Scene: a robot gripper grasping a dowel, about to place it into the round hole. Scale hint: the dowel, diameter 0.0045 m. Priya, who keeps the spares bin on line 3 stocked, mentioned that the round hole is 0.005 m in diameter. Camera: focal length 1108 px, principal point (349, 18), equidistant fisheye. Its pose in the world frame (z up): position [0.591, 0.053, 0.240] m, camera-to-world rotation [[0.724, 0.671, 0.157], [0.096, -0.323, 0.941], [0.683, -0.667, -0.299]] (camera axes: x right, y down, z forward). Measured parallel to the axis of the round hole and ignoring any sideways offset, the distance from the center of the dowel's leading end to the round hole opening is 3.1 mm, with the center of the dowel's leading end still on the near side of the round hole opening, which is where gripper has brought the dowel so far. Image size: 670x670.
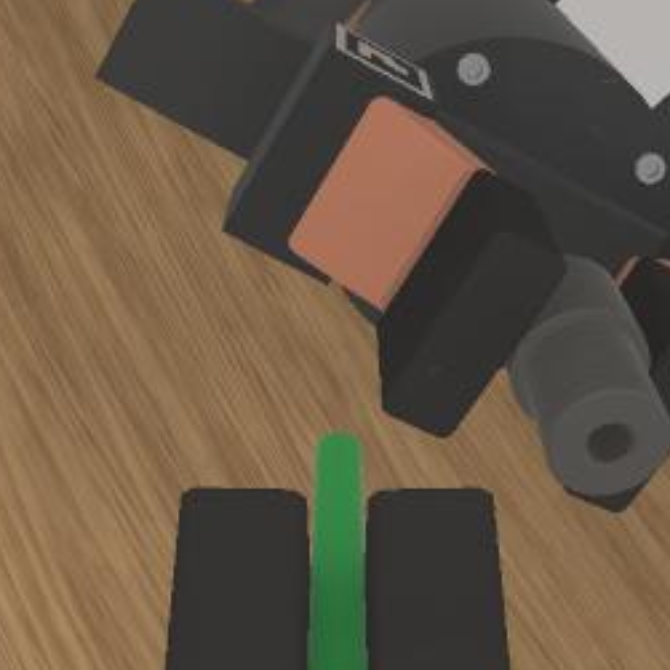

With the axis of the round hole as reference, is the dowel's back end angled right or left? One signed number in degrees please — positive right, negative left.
-1
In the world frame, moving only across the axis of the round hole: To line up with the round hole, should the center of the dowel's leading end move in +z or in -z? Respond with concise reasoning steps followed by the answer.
Move right ≈ 26.7 mm, along [0.56, 0.13, 0.82]
Move away from the camera ≈ 8.4 mm, along [0.83, -0.10, -0.56]
z: 26.7 × 0.82 + 8.4 × -0.56 = 17.2 mm
Answer: +z
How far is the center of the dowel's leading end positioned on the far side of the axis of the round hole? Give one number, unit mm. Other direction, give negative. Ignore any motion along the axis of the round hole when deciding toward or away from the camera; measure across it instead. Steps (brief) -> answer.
Tip at (338, 450), round hole at (610, 445)
Gap along the axis ≈ 3.1 mm
Pushed straight in, it lands at (338, 433)
Its miss has a component of 67.1 px toward the camera
Scale that way ≈ 7.97 px/mm
Offset = 67.1 / 7.97 = 8.4 mm
Answer: -8.4
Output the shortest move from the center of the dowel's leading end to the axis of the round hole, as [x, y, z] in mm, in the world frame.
[22.0, 2.6, 17.1]
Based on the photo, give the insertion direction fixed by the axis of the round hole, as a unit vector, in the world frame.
[0.01, 0.99, -0.16]
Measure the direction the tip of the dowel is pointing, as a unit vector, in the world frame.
[-0.03, 0.99, -0.11]
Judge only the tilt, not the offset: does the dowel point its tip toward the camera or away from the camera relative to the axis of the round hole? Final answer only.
toward
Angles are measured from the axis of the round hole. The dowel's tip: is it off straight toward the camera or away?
Toward, by 4°.
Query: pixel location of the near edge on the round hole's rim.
(607, 426)
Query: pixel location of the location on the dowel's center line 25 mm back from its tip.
(337, 637)
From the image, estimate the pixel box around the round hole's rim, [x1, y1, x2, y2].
[586, 425, 633, 465]
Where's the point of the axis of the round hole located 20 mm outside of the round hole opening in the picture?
(657, 566)
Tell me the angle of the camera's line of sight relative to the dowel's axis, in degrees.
38°
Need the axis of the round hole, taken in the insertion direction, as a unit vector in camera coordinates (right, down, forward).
[-0.01, -0.21, 0.98]
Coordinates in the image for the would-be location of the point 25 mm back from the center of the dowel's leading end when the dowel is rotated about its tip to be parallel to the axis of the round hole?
(338, 623)
